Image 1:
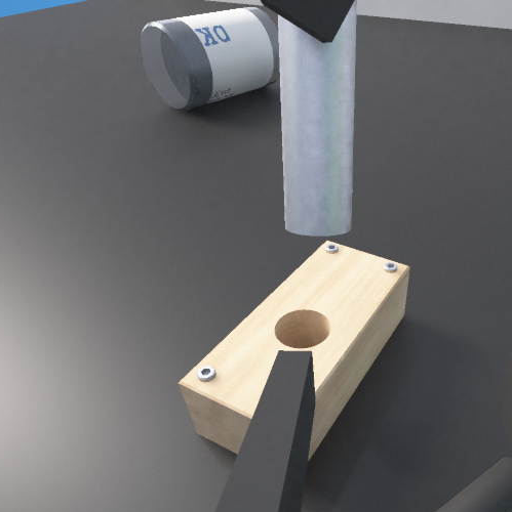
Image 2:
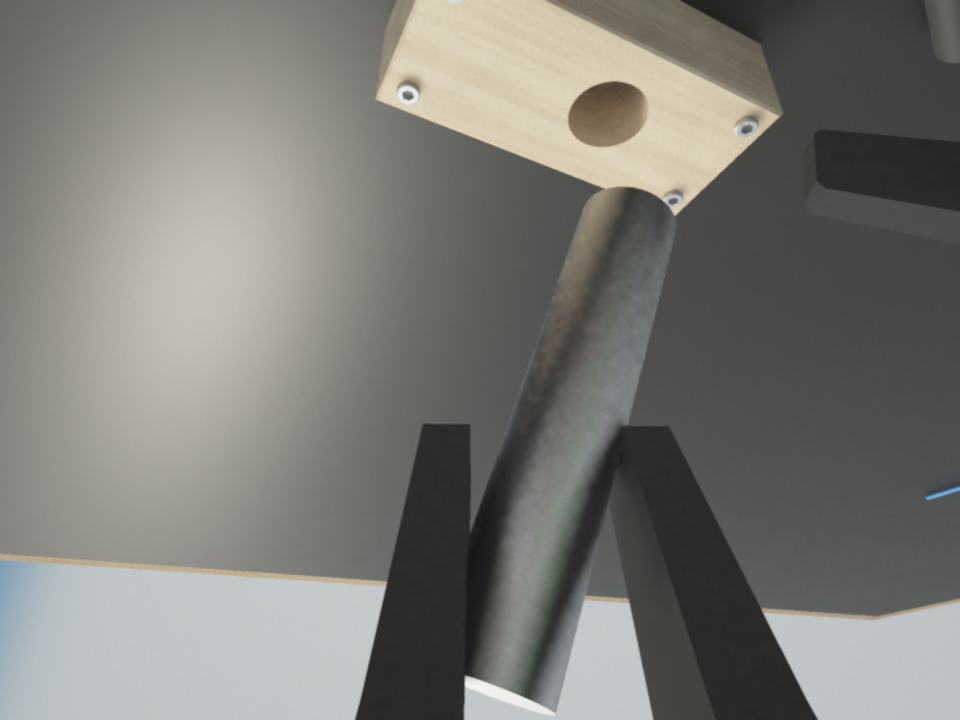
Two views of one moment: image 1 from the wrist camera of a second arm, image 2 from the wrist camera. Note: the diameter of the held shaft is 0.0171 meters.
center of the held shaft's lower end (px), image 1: (318, 227)
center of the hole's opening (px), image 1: (302, 328)
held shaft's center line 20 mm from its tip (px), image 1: (318, 146)
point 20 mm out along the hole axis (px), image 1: (298, 277)
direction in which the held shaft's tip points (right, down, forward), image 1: [-0.04, 0.92, 0.40]
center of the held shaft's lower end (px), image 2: (628, 222)
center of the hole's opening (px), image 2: (608, 115)
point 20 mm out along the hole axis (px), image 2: (616, 182)
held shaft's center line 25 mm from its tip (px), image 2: (595, 331)
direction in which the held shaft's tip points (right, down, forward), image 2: [0.32, -0.81, 0.48]
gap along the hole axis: 36.4 mm
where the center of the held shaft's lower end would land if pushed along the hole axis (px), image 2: (610, 91)
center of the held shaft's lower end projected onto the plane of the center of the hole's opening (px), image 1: (322, 327)
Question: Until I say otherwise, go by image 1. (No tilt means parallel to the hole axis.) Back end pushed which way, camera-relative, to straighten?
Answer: Toward the camera.
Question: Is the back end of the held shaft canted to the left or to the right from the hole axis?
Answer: right
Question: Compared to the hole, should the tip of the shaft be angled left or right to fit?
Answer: Right.
